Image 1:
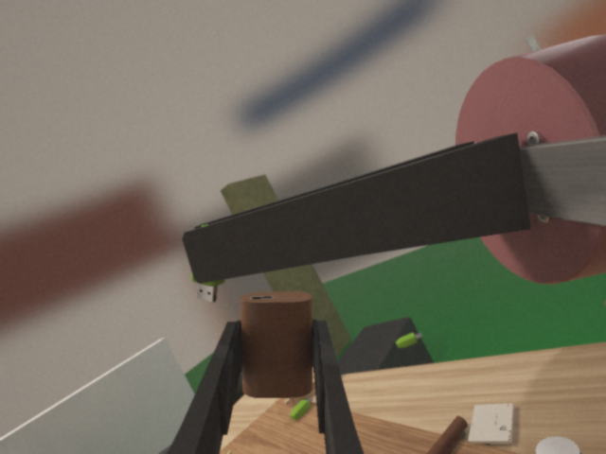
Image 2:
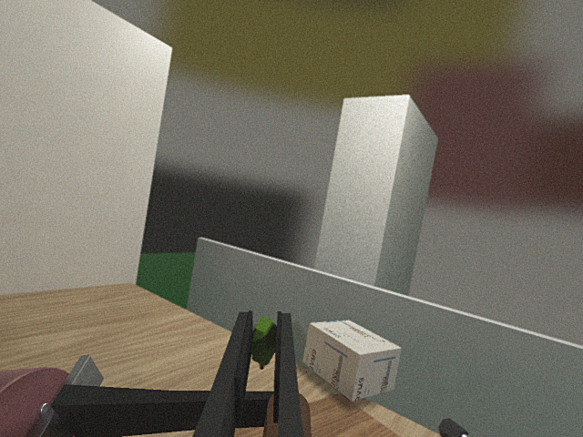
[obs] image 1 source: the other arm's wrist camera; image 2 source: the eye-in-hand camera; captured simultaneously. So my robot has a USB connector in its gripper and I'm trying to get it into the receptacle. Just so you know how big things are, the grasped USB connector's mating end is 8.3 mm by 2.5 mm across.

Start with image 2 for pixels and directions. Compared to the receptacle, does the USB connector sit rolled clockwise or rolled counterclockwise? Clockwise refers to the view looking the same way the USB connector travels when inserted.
Clockwise
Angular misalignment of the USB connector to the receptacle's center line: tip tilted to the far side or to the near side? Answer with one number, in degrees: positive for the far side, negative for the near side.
8
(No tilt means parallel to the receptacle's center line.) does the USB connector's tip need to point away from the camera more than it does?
no
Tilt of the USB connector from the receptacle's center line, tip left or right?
Right
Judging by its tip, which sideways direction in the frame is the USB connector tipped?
Right
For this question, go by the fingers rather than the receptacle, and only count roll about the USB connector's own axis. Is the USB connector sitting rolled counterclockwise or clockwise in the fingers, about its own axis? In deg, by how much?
24 deg clockwise
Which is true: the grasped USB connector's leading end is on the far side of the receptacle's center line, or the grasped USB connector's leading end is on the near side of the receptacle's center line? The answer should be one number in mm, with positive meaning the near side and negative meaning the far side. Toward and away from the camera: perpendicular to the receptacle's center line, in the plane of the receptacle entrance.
-18.5
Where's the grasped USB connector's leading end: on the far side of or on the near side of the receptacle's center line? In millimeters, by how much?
18.5 mm to the far side
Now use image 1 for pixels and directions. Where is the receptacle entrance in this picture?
[261, 297]
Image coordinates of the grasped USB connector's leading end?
[206, 299]
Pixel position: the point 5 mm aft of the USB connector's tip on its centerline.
[207, 286]
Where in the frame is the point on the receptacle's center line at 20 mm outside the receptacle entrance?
[260, 248]
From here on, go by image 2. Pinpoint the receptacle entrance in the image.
[285, 409]
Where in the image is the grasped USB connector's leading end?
[264, 361]
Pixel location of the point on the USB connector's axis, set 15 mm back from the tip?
[264, 342]
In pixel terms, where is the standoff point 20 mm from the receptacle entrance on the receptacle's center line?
[291, 378]
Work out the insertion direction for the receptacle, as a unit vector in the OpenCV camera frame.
[-0.12, 0.86, 0.49]
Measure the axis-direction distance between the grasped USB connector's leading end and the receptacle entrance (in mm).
2.1
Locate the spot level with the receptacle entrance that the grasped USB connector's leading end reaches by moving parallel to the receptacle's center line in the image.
[264, 364]
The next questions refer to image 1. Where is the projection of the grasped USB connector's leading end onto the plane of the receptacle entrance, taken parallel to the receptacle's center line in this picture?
[206, 305]
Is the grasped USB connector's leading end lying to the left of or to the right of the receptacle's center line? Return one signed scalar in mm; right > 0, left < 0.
-21.2
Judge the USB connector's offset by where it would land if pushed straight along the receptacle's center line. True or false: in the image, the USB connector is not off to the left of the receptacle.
False
